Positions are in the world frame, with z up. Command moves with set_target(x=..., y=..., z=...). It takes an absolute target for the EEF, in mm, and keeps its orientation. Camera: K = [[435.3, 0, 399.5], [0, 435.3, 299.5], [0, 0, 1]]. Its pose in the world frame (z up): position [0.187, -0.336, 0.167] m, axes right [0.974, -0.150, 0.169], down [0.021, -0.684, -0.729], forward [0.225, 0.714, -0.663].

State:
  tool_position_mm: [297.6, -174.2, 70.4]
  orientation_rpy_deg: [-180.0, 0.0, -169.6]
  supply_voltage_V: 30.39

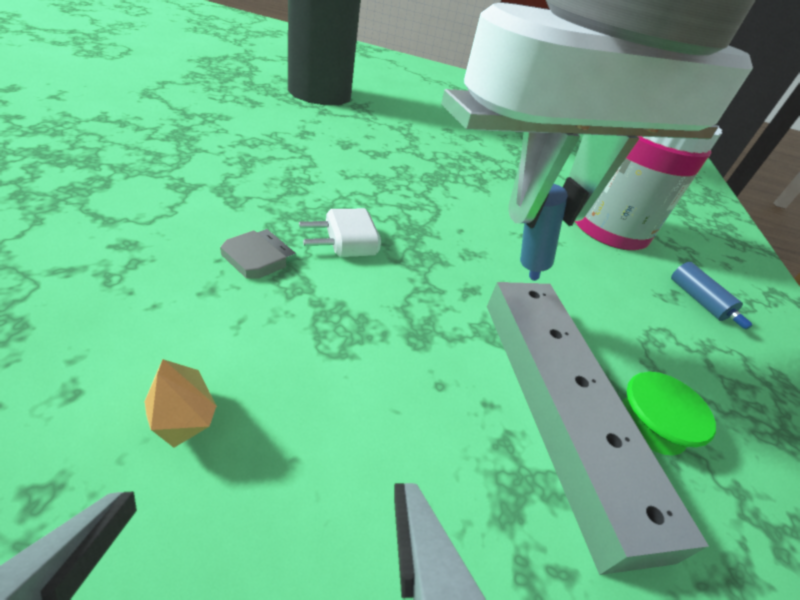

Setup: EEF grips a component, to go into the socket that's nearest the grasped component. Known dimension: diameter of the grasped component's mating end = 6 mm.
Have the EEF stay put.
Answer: set_target(x=297.6, y=-174.2, z=70.4)
